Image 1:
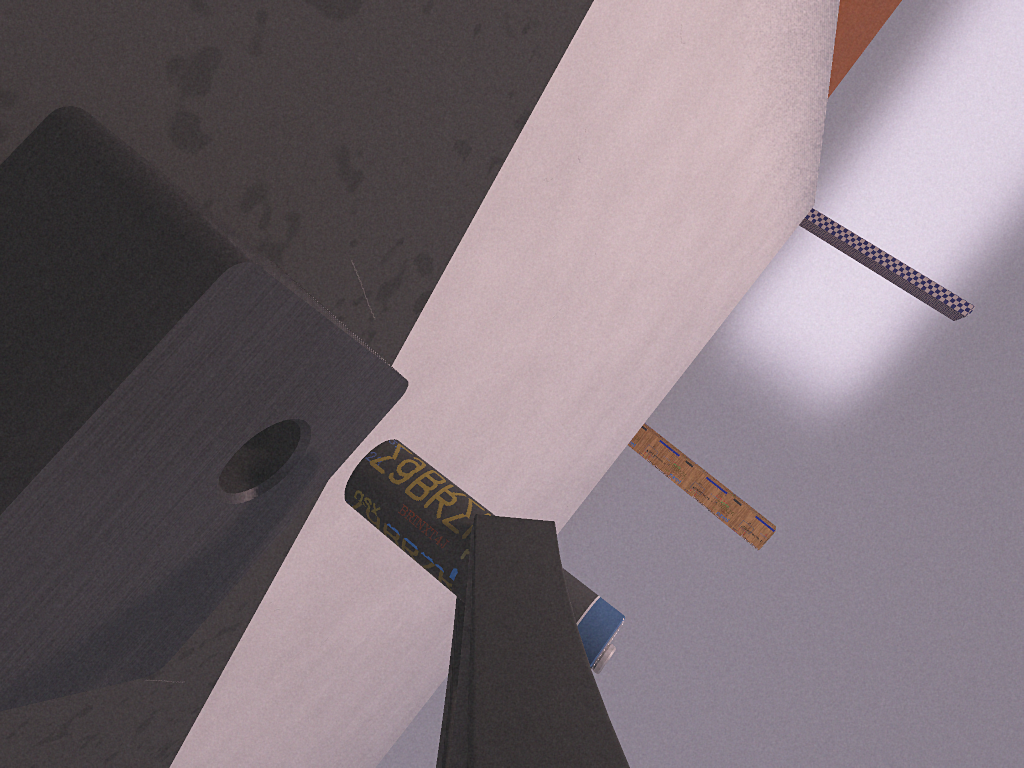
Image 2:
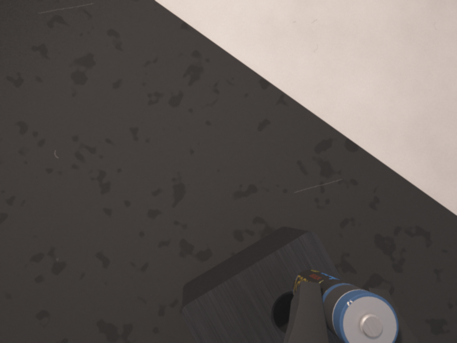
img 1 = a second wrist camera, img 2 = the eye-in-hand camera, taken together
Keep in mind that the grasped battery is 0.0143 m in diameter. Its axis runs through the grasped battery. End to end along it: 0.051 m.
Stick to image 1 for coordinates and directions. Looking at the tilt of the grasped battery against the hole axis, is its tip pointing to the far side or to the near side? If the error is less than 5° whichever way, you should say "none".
none

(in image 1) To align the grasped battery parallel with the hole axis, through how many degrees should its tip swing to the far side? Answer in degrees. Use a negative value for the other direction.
-3

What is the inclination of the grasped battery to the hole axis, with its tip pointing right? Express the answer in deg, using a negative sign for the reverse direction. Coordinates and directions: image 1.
-4

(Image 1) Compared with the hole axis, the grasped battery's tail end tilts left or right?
right

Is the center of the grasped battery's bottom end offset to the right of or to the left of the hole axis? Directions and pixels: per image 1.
right

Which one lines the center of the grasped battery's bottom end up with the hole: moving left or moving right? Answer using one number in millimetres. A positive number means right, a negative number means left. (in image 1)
-12

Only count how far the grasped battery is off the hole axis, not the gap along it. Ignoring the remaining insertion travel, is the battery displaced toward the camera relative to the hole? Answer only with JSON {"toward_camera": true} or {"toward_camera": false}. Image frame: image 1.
{"toward_camera": false}

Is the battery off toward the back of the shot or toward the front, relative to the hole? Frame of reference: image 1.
Toward the back

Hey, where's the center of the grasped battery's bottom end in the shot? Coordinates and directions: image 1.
(372, 470)

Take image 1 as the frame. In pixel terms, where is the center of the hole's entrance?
(266, 461)

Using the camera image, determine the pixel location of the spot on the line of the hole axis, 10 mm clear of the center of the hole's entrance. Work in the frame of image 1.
(303, 500)

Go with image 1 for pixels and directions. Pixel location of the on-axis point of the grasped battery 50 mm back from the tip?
(600, 655)

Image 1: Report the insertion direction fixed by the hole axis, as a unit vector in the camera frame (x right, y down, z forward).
[-0.73, -0.61, 0.31]

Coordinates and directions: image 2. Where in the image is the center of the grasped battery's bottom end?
(310, 288)

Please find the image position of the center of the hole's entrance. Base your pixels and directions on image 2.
(293, 314)

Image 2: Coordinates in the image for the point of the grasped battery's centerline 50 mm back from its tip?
(369, 325)

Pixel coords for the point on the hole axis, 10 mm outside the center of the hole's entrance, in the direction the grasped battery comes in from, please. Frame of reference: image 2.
(301, 322)

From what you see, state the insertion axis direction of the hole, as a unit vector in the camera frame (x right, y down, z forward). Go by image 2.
[-0.12, 0.11, 0.99]

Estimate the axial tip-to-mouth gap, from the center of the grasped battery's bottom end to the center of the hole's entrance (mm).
12 mm

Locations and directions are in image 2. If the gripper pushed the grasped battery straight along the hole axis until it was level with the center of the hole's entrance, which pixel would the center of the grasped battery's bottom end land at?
(300, 281)

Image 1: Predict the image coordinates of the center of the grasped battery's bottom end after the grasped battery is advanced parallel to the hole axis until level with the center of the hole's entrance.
(328, 427)
